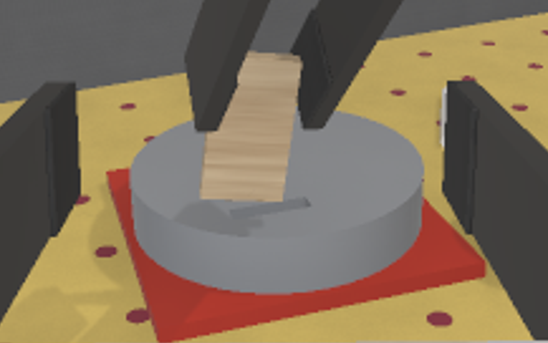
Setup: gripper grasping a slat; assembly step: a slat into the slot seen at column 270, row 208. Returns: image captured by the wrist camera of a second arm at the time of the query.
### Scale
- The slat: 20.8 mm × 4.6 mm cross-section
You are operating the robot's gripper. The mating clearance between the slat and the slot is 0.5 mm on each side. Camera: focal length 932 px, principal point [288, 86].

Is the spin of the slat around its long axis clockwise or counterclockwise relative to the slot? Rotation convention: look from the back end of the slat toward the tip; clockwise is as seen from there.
clockwise

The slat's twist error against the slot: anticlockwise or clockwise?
The twist error is clockwise.

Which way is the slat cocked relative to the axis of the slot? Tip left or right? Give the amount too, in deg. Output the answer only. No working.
8 deg left

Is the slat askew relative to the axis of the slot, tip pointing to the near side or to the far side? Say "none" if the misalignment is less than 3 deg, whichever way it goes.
none

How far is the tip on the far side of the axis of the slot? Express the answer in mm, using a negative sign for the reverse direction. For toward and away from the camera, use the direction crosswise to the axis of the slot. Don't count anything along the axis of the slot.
-9.1

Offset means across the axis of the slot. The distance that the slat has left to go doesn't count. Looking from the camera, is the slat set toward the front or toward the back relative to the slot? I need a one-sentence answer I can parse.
It is set toward the front.

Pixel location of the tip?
[240, 196]

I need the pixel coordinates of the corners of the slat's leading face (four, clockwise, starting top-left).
[199, 190], [279, 193], [282, 202], [200, 199]

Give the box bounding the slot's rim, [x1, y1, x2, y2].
[228, 196, 312, 220]

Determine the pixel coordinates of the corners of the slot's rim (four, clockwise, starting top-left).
[228, 210], [305, 196], [312, 206], [233, 220]

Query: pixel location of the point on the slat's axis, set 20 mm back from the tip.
[249, 125]

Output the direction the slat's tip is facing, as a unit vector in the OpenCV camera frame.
[-0.13, 0.92, 0.38]

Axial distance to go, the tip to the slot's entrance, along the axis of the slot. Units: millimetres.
8.8 mm

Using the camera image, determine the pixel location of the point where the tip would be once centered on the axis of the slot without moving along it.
[269, 178]

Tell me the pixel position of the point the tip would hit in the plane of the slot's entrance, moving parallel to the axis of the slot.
[241, 226]

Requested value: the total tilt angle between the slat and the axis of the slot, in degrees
8
